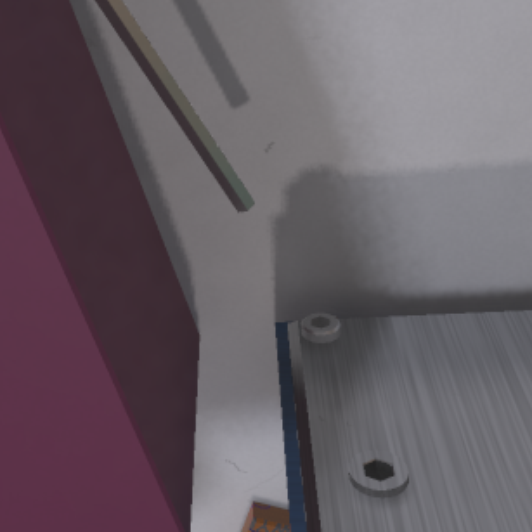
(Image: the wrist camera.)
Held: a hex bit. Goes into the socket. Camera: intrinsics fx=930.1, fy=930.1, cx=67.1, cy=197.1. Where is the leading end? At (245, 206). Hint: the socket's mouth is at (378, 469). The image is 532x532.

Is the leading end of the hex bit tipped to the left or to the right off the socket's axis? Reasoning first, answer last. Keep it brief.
Leading end at (245, 206)
30 mm back along its center line: (146, 57)
If it were straight, that would be at (229, 17)
The difference has a component of 81.7 px to the left
At about 7.18 px/mm, that's 81.7 / 7.18 = 11.4 mm
Its rear end leans asin(11.4 / 30) = 22° that way, so its leading end points to the right
Answer: right
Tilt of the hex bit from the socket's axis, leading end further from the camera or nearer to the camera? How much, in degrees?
further, 12°
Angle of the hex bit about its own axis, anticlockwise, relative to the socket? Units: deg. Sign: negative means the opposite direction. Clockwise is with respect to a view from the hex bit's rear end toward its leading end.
13
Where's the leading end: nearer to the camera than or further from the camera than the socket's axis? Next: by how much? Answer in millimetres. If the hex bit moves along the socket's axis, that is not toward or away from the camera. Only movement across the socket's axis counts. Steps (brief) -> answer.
Leading end at (245, 206), socket at (378, 469)
Gap along the axis ≈ 28.6 mm
Pushed straight in, it lands at (258, 357)
Its miss has a component of 111.8 px further from the camera
Scale that way ≈ 4.26 px/mm
Offset = 111.8 / 4.26 = 26.2 mm
Answer: further, 26.2 mm
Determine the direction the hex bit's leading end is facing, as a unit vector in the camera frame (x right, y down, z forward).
[0.55, 0.69, 0.47]
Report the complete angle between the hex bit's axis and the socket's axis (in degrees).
25°
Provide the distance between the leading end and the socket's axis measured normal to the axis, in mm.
31.1 mm
